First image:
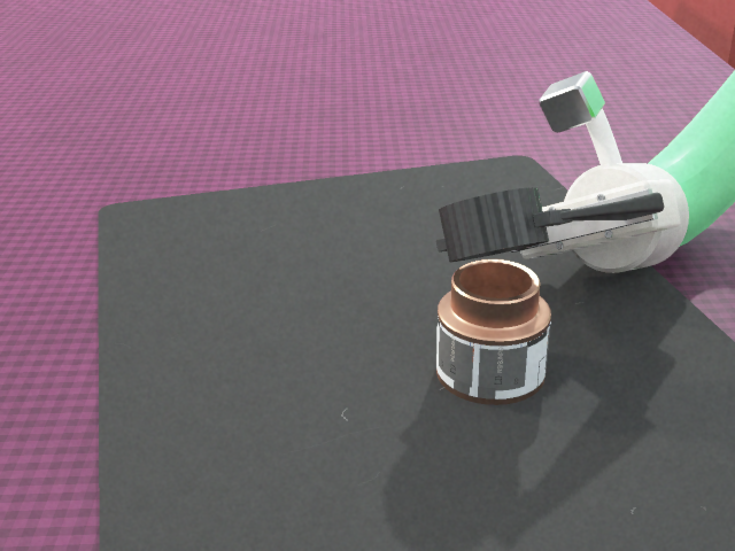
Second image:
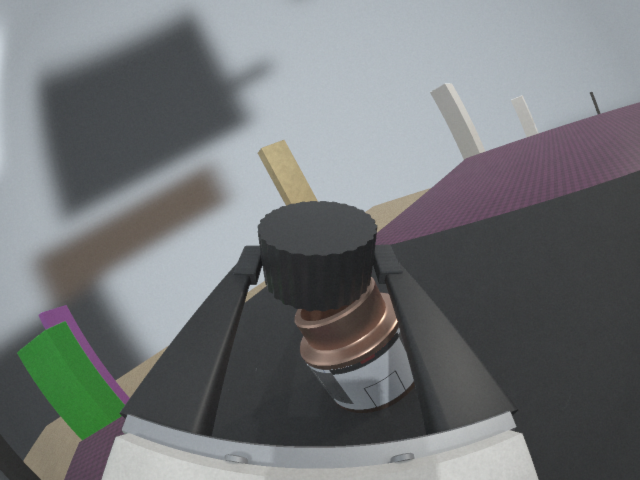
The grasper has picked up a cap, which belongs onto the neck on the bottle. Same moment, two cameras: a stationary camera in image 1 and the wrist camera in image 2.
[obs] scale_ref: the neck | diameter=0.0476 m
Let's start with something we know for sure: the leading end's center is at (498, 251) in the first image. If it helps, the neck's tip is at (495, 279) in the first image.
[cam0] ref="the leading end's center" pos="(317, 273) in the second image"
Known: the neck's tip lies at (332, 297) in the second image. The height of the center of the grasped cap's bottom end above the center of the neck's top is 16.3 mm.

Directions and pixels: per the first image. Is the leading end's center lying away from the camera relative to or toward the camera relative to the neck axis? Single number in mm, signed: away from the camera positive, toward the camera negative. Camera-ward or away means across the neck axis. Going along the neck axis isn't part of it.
2

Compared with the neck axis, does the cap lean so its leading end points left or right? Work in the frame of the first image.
right

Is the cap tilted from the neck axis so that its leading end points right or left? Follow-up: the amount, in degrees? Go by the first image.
right, 15 degrees

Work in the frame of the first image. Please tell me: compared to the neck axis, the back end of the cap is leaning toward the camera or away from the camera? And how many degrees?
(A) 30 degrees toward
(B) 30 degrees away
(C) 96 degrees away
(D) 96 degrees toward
B

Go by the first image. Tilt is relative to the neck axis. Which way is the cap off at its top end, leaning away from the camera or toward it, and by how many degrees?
Away from the camera, 30°
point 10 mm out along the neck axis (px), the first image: (496, 263)
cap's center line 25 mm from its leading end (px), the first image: (489, 206)
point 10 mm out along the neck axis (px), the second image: (323, 282)
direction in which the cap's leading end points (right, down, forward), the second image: [0.01, 0.87, 0.49]
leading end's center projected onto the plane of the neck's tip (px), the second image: (332, 299)
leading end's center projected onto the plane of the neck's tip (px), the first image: (497, 278)

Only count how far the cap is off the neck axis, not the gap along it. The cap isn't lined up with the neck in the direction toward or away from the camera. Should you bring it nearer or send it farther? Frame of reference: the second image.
Farther

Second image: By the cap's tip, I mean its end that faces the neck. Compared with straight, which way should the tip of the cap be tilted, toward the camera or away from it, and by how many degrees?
Toward the camera, 25°

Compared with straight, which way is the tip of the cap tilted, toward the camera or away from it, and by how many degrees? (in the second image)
Away from the camera, 25°
